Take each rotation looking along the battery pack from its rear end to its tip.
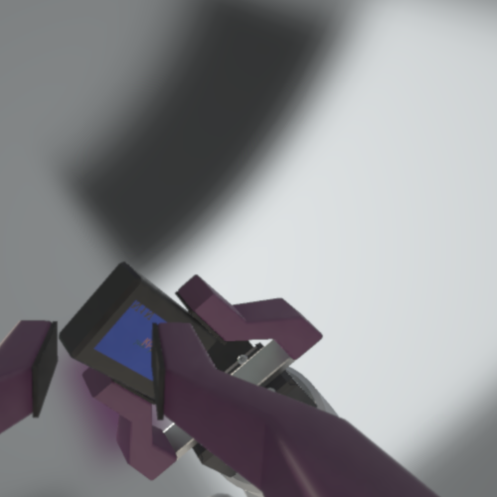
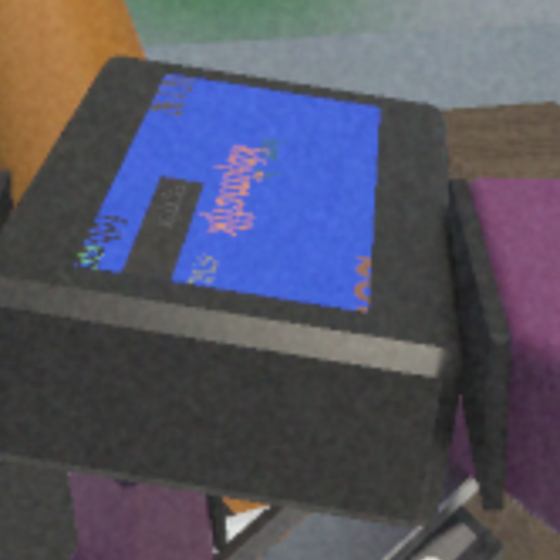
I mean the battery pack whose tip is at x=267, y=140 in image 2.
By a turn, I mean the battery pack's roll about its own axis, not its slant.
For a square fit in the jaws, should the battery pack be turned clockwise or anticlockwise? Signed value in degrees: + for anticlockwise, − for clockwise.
+7
